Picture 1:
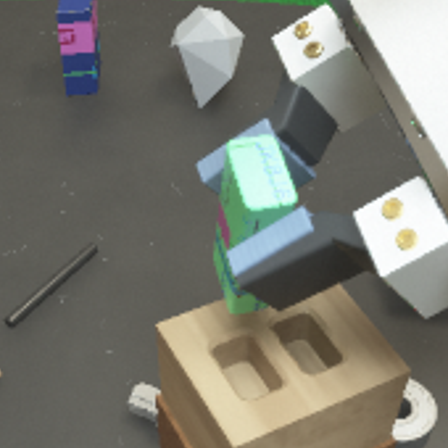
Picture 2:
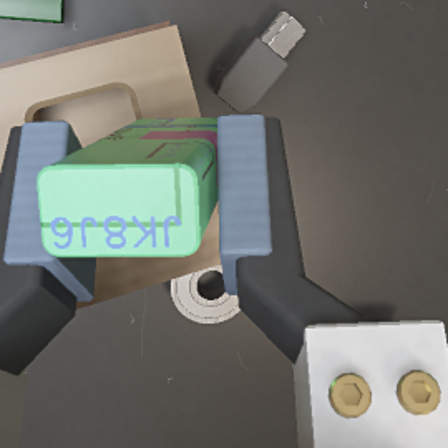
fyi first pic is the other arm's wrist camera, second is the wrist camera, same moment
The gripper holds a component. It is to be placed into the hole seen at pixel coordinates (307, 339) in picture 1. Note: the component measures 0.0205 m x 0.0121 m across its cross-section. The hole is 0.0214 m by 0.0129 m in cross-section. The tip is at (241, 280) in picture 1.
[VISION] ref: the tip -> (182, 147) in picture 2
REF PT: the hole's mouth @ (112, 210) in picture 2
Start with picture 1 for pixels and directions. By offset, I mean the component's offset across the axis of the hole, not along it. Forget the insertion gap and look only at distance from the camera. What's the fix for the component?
Move it toward the camera.
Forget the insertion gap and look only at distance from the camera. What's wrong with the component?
Too far from the camera.
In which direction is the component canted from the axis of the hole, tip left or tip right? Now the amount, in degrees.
left, 5°
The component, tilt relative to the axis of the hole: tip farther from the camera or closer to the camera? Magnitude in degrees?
farther, 14°
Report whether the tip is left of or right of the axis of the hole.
left
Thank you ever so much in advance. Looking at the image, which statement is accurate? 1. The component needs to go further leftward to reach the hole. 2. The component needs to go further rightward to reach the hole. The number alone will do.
2
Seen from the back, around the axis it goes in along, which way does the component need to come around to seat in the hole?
Counterclockwise
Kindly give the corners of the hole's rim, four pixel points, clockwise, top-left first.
(269, 321), (307, 307), (347, 357), (307, 373)
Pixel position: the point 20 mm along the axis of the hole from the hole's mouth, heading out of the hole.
(314, 290)
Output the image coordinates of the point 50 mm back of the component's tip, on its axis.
(261, 171)
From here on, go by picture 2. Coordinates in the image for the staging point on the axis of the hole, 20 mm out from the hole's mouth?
(112, 236)
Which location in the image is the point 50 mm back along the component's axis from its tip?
(118, 211)
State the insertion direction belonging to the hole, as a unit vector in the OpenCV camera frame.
[-0.21, -0.19, 0.96]
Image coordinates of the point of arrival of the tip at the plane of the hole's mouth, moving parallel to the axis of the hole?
(176, 138)
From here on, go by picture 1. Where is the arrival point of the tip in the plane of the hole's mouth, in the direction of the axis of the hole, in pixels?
(240, 311)
